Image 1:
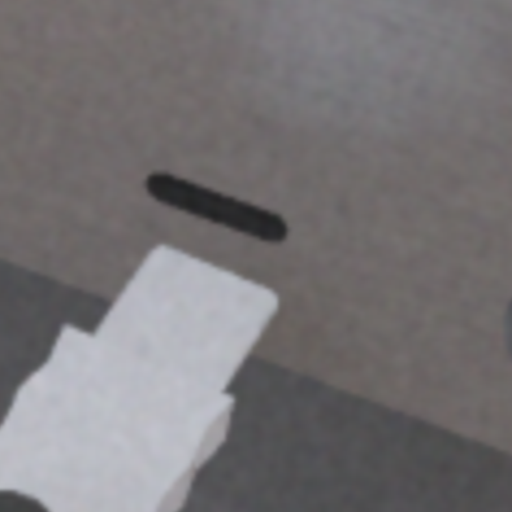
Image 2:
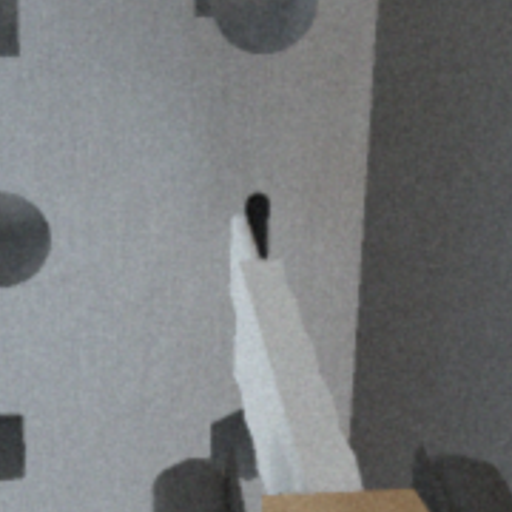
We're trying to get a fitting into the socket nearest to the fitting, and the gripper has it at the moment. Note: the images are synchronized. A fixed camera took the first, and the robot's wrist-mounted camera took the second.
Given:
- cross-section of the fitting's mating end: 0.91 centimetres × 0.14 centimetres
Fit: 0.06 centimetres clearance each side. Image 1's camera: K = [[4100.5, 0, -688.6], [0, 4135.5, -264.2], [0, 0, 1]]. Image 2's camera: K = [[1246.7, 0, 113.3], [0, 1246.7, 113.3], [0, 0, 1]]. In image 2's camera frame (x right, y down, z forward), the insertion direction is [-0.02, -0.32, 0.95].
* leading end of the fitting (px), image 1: (216, 275)
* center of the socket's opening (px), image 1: (216, 207)
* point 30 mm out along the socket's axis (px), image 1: (64, 467)
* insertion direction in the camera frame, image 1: [0.49, -0.47, 0.73]
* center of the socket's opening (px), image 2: (256, 236)
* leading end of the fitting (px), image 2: (237, 253)
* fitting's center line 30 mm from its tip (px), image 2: (294, 440)
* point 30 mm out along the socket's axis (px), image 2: (301, 381)
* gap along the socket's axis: 1.09 cm
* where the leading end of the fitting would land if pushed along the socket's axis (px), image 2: (225, 210)
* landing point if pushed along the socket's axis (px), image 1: (267, 185)
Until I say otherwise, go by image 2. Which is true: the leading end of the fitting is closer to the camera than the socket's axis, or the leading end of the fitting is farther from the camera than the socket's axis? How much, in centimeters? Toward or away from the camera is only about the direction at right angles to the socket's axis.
closer, 0.40 cm
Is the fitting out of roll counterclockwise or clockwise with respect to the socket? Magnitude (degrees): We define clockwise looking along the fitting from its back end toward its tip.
0°
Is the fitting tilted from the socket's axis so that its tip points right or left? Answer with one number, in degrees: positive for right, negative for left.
-1
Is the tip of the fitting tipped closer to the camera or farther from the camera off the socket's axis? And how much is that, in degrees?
closer, 4°
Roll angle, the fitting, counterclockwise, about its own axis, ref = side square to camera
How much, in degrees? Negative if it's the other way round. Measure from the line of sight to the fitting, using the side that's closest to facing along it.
-17
